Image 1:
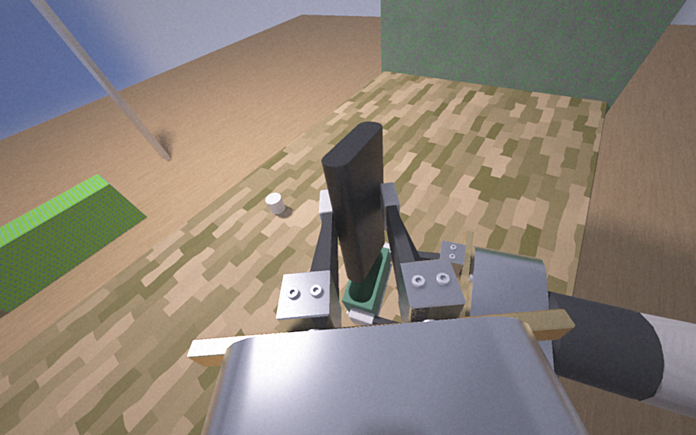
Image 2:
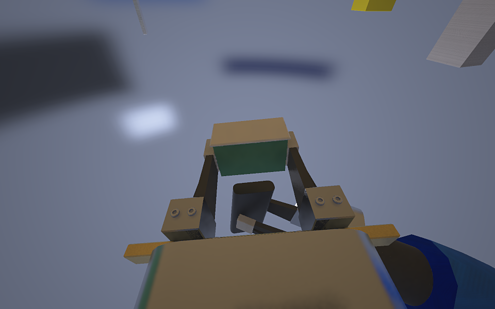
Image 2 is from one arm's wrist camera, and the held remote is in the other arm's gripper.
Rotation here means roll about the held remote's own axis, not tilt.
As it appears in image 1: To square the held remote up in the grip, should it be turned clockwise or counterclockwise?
Counterclockwise

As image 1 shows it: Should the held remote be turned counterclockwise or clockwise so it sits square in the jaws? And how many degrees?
32 degrees counterclockwise

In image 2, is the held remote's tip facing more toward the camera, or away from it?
Toward

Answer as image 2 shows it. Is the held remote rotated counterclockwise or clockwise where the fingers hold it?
Counterclockwise

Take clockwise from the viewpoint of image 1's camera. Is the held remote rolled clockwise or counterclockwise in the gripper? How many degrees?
32 degrees clockwise
